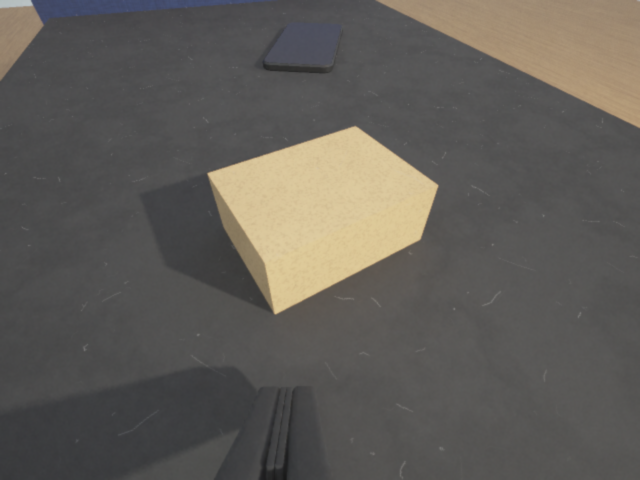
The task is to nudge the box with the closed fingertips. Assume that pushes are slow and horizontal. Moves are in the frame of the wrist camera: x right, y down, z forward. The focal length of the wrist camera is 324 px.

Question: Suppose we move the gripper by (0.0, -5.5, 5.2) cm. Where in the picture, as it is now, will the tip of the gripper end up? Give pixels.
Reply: (297, 240)

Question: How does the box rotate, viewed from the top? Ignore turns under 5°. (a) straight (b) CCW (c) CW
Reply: c
